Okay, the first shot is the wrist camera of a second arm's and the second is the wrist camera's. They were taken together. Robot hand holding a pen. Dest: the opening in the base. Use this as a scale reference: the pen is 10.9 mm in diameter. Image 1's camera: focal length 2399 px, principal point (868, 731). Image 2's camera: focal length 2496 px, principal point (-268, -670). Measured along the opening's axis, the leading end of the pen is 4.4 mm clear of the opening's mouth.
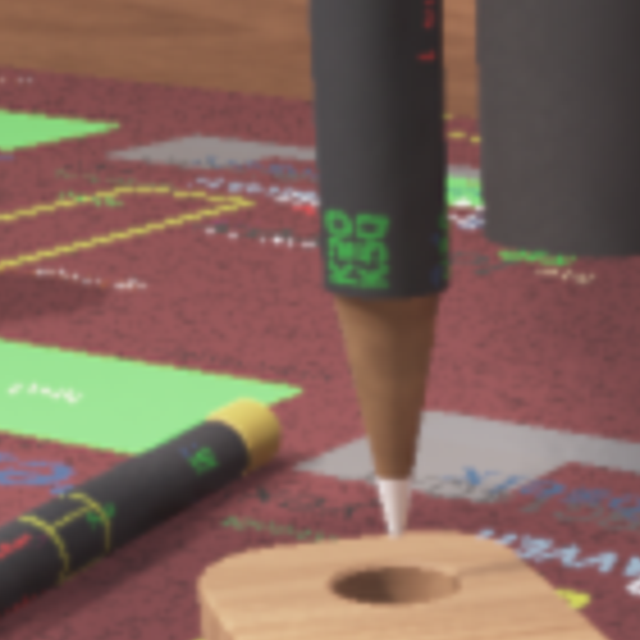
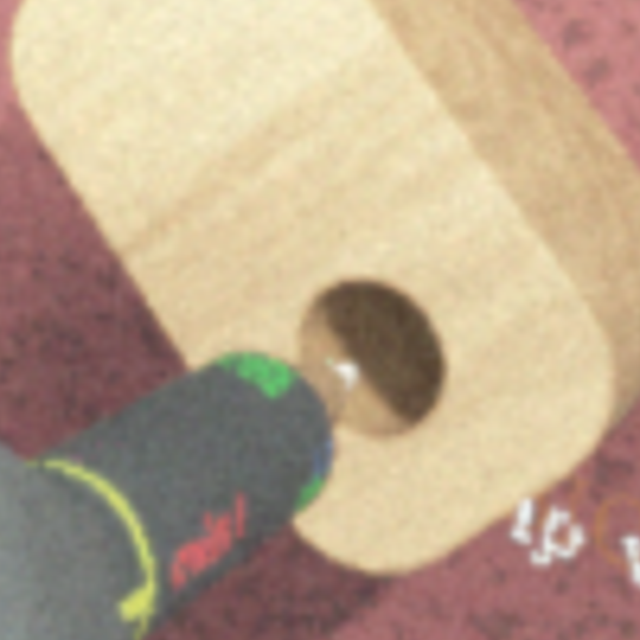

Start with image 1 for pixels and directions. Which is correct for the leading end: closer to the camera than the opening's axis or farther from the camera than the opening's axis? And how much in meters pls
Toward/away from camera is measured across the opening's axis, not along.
0.0001 m farther
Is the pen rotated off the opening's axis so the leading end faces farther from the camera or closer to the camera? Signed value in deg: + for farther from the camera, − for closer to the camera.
0
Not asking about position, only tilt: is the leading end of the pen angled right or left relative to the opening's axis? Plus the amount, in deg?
0°
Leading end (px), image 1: (397, 535)
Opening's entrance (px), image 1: (396, 582)
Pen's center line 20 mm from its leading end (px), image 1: (388, 316)
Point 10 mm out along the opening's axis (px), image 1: (392, 476)
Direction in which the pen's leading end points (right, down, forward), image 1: [-0.04, 0.92, 0.39]
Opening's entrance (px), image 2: (367, 359)
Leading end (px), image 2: (349, 371)
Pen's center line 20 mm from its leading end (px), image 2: (267, 426)
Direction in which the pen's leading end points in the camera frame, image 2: [0.49, 0.17, 0.86]
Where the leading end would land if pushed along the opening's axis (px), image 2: (365, 361)
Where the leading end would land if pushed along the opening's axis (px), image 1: (399, 582)
